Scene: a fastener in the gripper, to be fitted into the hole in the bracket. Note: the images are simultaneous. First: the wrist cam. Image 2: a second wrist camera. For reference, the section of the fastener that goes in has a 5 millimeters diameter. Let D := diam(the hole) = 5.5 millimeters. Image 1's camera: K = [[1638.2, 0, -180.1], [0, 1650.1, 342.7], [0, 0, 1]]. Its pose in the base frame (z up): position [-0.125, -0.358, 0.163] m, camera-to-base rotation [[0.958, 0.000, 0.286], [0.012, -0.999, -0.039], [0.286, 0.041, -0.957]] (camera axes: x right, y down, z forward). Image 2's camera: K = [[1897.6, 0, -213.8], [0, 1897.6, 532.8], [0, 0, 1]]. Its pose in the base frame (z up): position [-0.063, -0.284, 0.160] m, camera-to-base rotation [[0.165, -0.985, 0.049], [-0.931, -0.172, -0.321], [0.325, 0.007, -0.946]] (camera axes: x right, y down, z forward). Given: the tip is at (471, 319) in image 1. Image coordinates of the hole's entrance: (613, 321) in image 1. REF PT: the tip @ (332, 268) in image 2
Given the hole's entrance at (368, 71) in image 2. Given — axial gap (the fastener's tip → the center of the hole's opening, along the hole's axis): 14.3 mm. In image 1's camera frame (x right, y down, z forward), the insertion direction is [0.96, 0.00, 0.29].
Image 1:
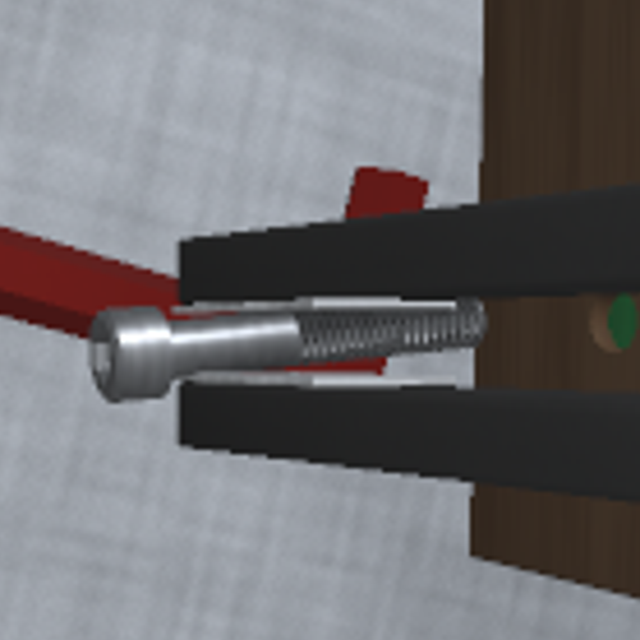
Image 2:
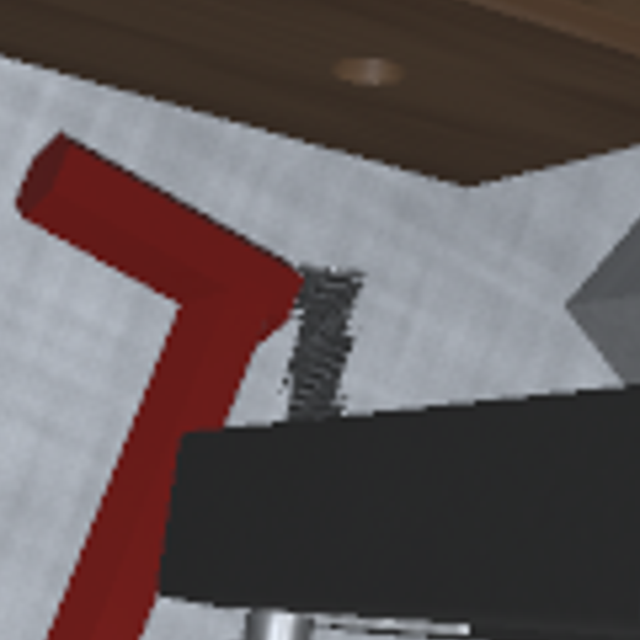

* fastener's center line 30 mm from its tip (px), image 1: (135, 353)
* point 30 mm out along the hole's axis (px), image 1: (316, 319)
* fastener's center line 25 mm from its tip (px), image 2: (281, 612)
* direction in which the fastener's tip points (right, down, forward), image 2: [0.11, -0.99, -0.12]
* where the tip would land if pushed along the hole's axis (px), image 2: (362, 73)
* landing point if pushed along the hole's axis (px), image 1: (608, 320)
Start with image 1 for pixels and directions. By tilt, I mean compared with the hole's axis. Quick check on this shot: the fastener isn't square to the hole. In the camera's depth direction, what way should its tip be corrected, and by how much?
Away from the camera, 8.6°
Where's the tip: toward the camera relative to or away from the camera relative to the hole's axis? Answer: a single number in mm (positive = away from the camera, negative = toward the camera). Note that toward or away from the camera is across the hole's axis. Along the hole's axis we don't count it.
+0.6
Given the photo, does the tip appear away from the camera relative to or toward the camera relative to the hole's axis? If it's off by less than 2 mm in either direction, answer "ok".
ok
